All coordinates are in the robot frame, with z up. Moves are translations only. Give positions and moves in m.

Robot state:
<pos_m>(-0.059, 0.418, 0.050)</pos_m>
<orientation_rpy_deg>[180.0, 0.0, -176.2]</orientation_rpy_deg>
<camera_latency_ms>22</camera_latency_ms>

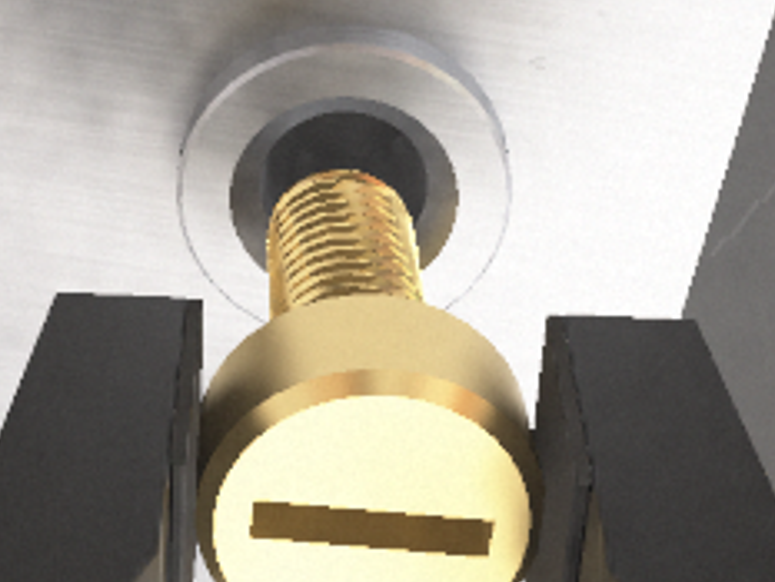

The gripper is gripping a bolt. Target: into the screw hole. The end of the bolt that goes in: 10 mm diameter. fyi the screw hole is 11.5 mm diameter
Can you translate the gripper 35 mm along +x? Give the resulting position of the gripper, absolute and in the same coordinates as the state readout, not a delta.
(-0.024, 0.418, 0.050)

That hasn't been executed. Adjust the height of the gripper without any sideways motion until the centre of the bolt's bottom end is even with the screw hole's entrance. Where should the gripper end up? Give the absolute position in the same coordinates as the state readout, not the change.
(-0.059, 0.418, 0.050)
